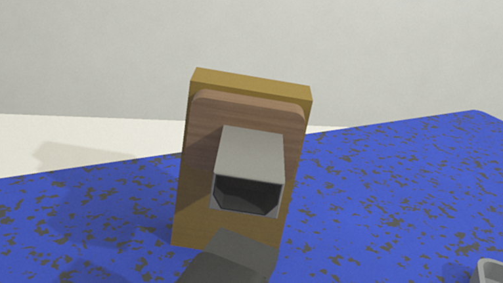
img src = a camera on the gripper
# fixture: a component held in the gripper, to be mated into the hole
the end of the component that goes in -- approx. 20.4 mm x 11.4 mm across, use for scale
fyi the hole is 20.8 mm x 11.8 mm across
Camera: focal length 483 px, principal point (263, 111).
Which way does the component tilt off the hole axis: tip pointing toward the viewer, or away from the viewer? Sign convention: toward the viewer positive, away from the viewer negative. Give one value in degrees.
0

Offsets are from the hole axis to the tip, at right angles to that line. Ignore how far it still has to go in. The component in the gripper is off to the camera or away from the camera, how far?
Away from the camera, 14 mm.

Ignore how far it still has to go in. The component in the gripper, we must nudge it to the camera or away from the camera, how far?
To the camera, 14 mm.
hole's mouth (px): (246, 196)
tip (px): (247, 251)
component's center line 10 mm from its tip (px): (234, 271)
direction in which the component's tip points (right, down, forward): [0.34, -0.34, 0.88]
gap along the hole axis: 0.010 m
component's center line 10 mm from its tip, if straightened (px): (245, 273)
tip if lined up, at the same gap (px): (244, 214)
